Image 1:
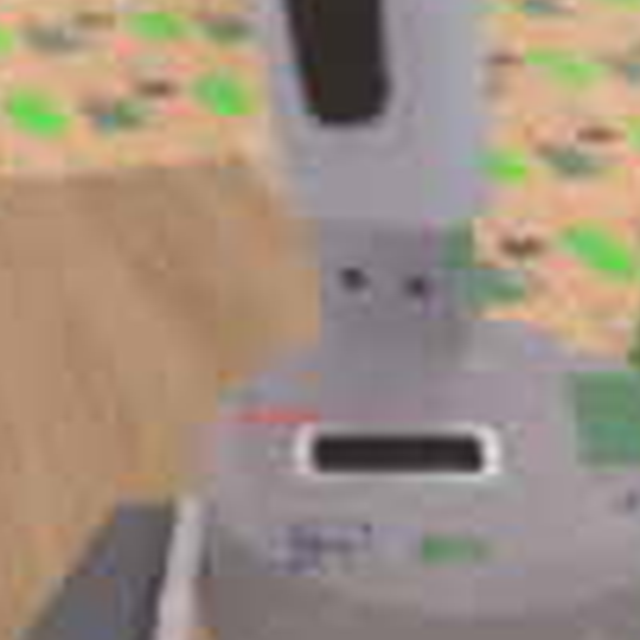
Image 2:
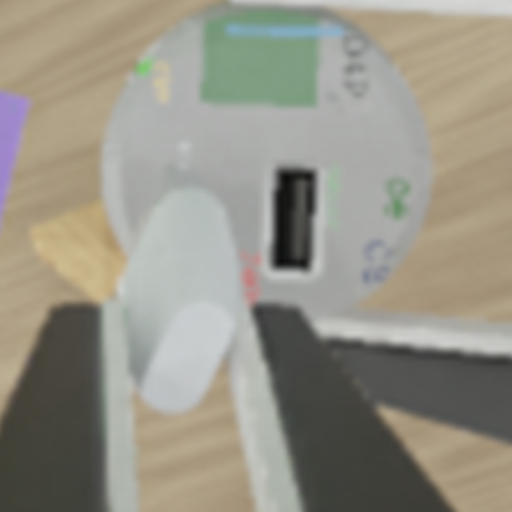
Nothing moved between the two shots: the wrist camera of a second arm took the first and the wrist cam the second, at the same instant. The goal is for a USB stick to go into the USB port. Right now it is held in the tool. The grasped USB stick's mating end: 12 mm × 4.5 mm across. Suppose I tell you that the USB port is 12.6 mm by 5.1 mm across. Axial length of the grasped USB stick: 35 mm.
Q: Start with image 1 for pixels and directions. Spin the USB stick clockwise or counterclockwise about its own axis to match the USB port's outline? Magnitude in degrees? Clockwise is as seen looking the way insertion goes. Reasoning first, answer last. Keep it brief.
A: Across its tip, its midline runs from [331, 315] to [474, 335]
Matched to the USB port, that would run from [326, 332] to [478, 317]
So it's rolled about 22° clockwise
Final answer: 22° counterclockwise
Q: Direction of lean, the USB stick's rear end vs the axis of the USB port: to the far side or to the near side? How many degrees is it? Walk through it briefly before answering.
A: Tip at [402, 325]
10 mm back along its center line: [389, 219]
If it were straight, that would be at [405, 210]
The difference has a component of 7.6 px to the near side
At about 5.72 px/mm, that's 7.6 / 5.72 = 1.3 mm
Its rear end leans asin(1.3 / 10) = 7° that way, so its tip points to the far side
Final answer: 7° to the near side
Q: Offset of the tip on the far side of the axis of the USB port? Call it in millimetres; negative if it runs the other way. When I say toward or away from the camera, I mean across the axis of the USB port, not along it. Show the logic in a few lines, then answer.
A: Image 1: tip at [402, 325], USB port at [397, 452]
Image 2: tip at [164, 211], USB port at [293, 220]
Let g be the gap along the axis, d the offset away from image 1's camera, and s the offset to the right in image 1
s ≈ 0.1 mm
In image 1 it looks 10.1 mm out along the axis: 0.84 g + 0.55 d = 10.1
In image 2 it looks -14.6 mm across the axis (right is positive): -0.98 d + 0.18 s = -14.6
Solving: g = 2.3 mm, d = 14.9 mm
Final answer: 14.9
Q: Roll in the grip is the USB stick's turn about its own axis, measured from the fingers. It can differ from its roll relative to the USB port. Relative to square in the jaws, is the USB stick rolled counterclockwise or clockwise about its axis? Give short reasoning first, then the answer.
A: Across its tip, its midline runs from [331, 315] to [474, 335]
Square in the fingers, that would run from [326, 332] to [478, 317]
So it's rolled about 22° clockwise
Final answer: Clockwise
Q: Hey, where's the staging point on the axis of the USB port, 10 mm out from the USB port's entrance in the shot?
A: [400, 332]
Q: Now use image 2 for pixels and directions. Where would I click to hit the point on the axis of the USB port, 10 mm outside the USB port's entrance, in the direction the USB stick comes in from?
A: [295, 244]
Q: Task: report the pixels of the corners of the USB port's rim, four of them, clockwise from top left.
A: [273, 166], [318, 168], [312, 273], [268, 270]
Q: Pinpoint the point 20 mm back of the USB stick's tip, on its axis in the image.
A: [176, 287]
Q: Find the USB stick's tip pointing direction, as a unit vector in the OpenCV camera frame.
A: [-0.02, -0.35, 0.94]
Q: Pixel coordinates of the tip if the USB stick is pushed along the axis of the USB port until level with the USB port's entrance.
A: [166, 206]
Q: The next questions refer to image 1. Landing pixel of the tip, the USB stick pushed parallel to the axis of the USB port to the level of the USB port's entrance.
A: [401, 349]
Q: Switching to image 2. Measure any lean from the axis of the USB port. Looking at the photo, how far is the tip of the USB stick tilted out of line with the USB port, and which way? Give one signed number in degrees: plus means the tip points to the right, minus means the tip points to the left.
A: -8°
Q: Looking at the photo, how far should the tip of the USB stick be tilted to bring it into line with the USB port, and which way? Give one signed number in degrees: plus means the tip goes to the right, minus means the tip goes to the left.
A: 8°
